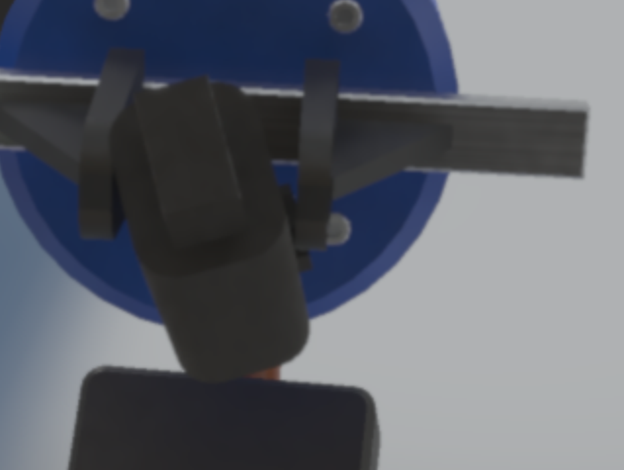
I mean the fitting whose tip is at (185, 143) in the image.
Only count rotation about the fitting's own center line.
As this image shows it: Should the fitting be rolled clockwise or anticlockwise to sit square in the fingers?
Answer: clockwise
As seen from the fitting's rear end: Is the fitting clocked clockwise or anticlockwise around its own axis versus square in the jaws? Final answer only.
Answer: clockwise
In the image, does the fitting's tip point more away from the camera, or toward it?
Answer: toward
